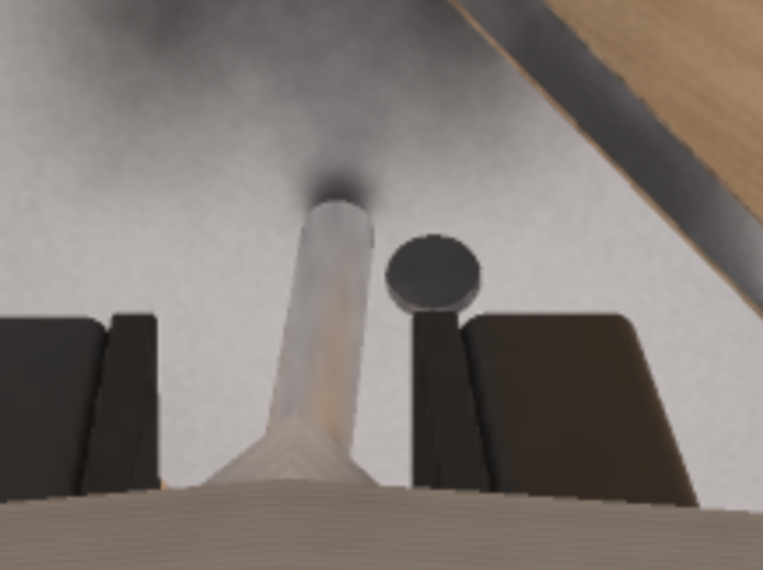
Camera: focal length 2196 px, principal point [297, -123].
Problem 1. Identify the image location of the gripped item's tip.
[338, 231]
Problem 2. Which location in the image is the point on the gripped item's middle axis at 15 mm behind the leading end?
[321, 351]
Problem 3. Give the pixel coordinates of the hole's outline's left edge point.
[385, 279]
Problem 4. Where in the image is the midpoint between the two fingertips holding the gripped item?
[285, 440]
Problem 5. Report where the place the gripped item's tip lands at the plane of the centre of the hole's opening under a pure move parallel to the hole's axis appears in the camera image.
[338, 219]
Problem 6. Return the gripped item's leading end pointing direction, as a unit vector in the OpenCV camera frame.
[0.08, -0.32, 0.94]
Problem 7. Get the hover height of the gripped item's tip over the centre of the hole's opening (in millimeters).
1.6
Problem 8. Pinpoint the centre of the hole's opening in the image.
[433, 277]
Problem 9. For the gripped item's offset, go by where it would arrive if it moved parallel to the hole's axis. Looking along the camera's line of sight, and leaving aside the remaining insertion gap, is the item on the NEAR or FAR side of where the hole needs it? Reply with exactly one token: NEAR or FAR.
NEAR
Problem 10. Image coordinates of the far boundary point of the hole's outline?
[434, 320]
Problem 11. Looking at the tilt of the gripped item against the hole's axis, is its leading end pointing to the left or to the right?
right
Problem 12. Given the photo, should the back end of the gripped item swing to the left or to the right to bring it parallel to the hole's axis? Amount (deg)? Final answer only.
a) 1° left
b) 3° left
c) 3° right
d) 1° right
c
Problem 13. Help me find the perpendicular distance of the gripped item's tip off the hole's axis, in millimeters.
7.6
